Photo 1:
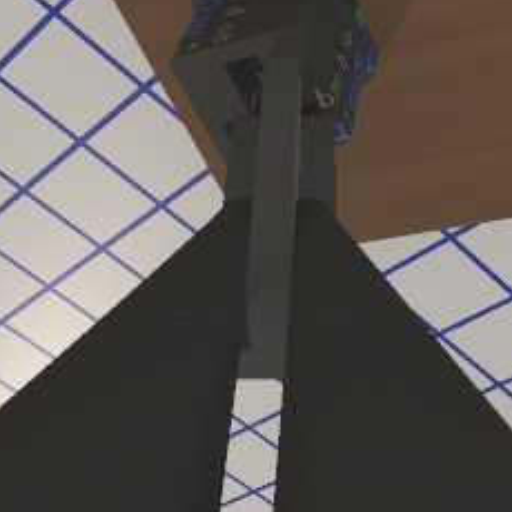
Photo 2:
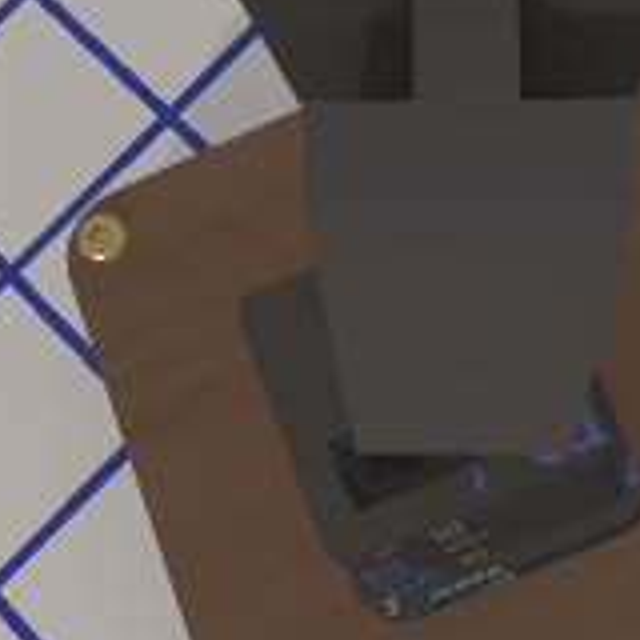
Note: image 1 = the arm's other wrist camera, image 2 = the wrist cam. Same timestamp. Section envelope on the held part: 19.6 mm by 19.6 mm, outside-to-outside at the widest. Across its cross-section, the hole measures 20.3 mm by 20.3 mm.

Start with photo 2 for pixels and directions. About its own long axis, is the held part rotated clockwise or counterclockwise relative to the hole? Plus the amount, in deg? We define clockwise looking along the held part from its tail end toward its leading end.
clockwise, 21 deg
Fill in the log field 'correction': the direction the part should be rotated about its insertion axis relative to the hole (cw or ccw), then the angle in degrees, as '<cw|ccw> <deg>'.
ccw 21
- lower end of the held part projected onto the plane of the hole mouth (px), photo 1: (285, 97)
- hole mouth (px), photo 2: (416, 373)
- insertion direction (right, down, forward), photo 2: [0.21, 0.26, 0.94]
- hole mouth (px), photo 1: (261, 101)
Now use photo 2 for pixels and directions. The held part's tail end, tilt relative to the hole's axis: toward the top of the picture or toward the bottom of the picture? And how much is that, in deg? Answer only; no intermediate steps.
up, 2 deg
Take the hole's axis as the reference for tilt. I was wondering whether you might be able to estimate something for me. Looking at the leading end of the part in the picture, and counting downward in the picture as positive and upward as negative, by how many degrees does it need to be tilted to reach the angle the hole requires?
-2°
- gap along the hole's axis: 2 mm
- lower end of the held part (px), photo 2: (464, 350)
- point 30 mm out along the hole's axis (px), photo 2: (348, 277)
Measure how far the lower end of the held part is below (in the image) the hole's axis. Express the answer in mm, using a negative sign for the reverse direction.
-2
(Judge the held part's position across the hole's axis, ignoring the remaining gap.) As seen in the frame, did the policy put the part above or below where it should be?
Above
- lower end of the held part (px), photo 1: (283, 101)
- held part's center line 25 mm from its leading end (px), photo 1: (279, 184)
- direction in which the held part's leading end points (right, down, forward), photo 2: [0.06, 0.31, 0.95]
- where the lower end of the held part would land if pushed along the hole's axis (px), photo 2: (466, 354)
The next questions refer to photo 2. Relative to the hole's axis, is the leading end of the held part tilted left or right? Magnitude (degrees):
left, 9 deg
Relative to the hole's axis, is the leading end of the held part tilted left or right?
left
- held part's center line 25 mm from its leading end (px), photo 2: (464, 254)
